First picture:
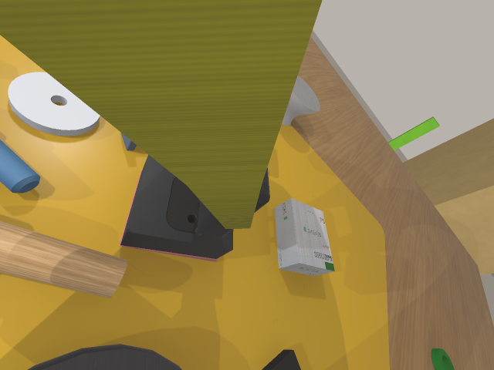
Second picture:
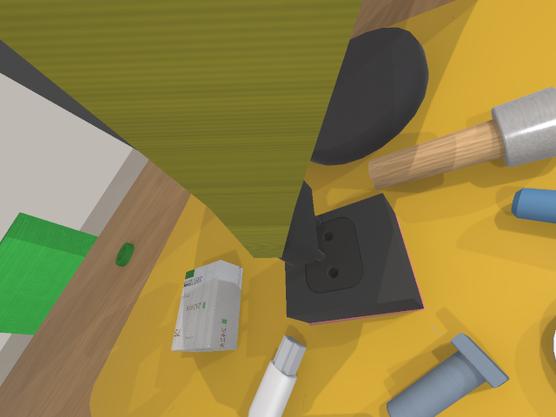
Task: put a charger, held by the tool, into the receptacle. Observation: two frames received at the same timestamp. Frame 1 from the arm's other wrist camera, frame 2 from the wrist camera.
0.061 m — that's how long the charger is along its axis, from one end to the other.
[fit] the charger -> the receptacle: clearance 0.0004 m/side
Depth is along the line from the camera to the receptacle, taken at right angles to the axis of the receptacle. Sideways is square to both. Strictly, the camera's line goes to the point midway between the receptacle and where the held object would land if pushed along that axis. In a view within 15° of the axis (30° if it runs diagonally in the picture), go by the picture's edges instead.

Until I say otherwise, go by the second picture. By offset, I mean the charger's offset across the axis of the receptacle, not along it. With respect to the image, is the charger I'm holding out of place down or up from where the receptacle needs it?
up
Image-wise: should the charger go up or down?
Down
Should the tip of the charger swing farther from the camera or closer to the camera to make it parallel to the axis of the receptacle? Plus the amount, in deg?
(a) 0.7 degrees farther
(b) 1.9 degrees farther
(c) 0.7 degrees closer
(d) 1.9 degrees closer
d
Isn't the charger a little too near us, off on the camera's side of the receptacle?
No
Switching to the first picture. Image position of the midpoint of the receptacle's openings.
[194, 203]
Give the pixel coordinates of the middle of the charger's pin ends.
[200, 216]
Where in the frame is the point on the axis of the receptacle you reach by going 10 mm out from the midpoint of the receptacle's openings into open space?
[200, 196]
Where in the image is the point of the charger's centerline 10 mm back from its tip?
[206, 209]
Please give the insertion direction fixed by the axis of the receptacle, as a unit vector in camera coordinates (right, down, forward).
[-0.53, 0.47, 0.71]
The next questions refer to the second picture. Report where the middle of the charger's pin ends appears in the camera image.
[319, 239]
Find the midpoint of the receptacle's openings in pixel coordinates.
[330, 253]
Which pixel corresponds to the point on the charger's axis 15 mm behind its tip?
[306, 228]
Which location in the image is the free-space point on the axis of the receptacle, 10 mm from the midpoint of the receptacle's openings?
[320, 246]
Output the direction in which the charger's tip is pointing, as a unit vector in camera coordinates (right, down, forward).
[0.54, 0.45, 0.72]
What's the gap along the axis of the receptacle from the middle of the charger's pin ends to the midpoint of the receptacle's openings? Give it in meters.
0.0017 m
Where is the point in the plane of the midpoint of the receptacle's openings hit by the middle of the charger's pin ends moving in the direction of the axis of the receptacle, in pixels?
[321, 241]
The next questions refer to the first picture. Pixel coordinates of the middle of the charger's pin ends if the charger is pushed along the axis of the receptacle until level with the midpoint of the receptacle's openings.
[199, 217]
